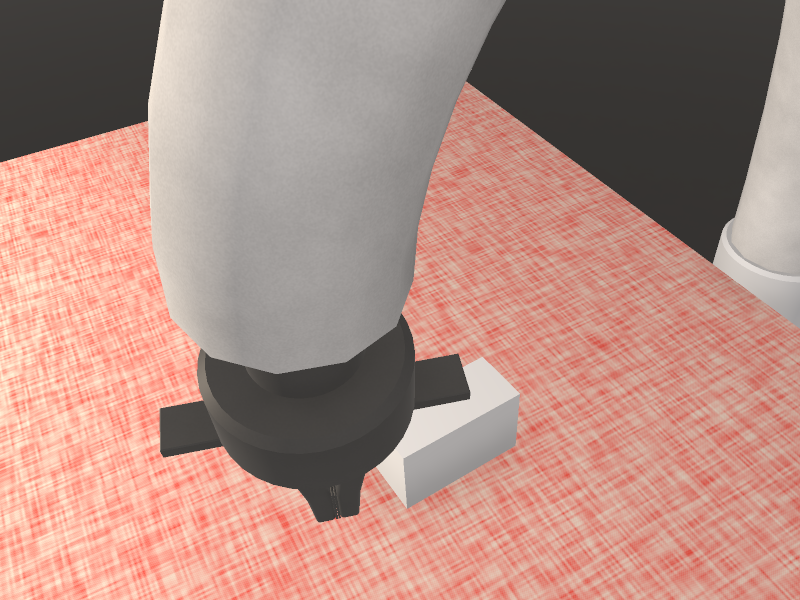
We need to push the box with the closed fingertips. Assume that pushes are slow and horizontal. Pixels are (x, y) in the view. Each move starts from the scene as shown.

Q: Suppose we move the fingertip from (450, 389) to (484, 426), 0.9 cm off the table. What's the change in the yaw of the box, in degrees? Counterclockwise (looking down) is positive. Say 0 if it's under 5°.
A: -39

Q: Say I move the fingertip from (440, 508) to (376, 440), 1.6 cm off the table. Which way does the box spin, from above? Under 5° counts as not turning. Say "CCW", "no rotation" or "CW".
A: CW

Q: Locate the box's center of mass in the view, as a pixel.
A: (445, 431)

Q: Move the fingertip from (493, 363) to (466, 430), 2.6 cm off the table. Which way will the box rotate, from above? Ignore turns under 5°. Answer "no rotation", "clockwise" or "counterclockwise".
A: clockwise

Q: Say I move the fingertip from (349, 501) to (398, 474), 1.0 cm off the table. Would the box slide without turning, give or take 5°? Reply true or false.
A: true

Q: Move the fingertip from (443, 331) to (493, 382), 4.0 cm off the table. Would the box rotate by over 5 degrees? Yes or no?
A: Yes
